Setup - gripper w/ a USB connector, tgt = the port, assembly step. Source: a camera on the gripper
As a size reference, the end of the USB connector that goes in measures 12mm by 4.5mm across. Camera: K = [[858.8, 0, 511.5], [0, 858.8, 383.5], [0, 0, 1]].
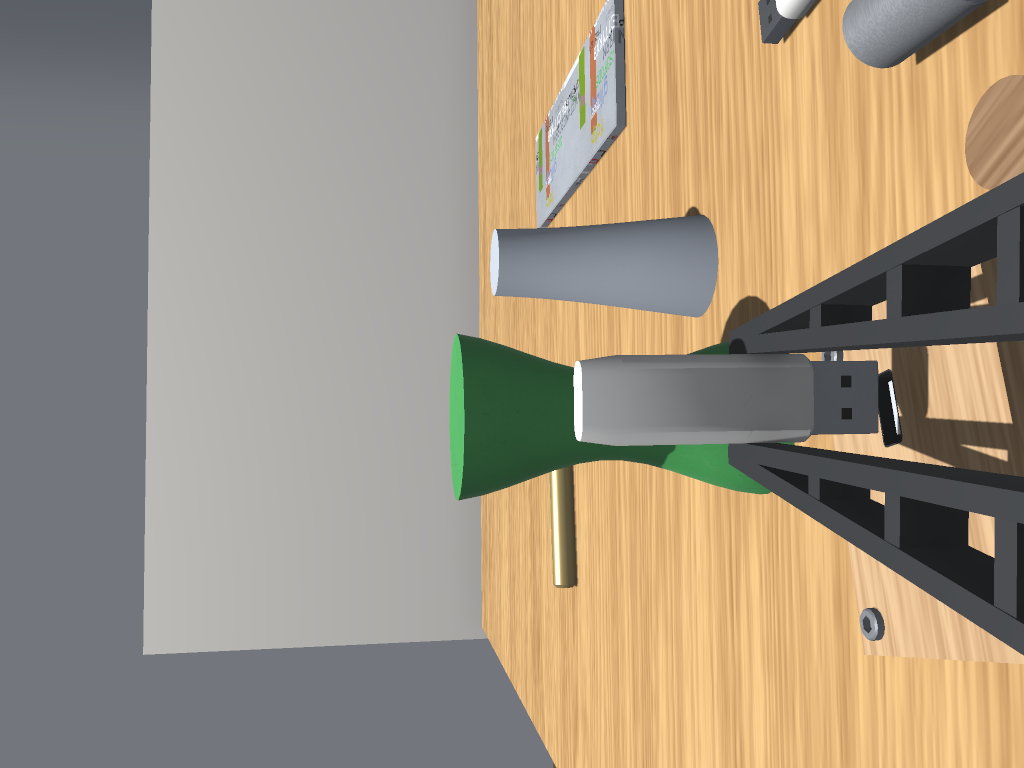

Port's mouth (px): (887, 408)
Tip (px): (871, 396)
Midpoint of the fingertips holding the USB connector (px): (745, 397)
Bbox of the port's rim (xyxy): [874, 370, 902, 446]
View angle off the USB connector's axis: 60.5°
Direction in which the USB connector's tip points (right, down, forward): [0.99, -0.01, 0.12]
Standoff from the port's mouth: 8 mm
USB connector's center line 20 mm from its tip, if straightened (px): (758, 397)
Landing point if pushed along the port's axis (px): (918, 396)
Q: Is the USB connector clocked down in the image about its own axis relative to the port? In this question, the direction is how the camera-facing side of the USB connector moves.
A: Yes
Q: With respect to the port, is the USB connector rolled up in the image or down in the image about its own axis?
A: Down
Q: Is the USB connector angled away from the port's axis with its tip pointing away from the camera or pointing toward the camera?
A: Toward
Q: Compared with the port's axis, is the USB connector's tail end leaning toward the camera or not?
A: No
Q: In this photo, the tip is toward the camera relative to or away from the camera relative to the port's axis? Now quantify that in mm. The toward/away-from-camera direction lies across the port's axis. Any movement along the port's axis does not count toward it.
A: 9 mm toward
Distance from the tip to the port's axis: 9 mm
